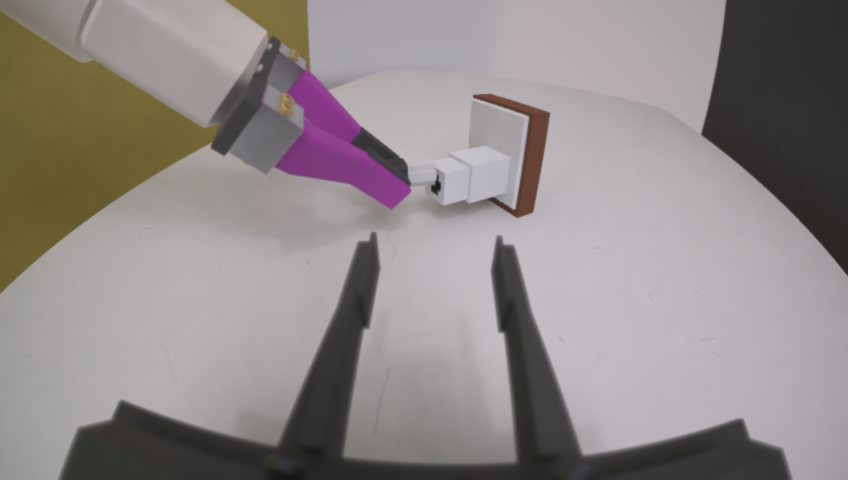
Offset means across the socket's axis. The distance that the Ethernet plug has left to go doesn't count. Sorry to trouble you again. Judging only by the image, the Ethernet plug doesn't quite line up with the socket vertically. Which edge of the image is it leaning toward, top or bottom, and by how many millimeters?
Top, 6.2 mm

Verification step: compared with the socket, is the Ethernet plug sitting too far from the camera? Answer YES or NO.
NO

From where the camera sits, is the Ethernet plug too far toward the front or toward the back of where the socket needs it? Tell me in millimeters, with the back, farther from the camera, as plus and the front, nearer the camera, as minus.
-3.3 mm

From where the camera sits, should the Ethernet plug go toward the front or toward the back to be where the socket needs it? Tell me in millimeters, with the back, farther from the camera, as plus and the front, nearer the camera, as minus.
+3.3 mm

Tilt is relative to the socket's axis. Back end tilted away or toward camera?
away

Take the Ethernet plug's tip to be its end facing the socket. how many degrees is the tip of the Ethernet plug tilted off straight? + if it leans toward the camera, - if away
+14°

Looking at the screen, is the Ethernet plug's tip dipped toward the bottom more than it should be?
Yes

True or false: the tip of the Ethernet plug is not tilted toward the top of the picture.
True

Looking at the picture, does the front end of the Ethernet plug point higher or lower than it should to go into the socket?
lower
